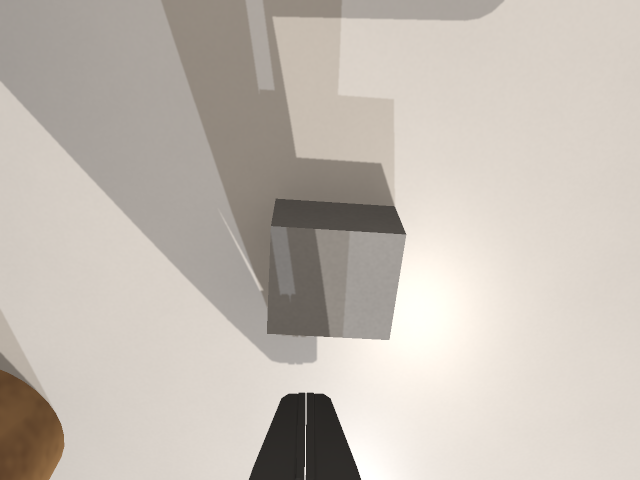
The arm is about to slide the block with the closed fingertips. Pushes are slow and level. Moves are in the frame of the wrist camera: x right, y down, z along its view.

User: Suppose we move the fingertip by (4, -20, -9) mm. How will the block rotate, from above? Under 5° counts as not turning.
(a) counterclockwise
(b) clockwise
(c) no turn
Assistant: c
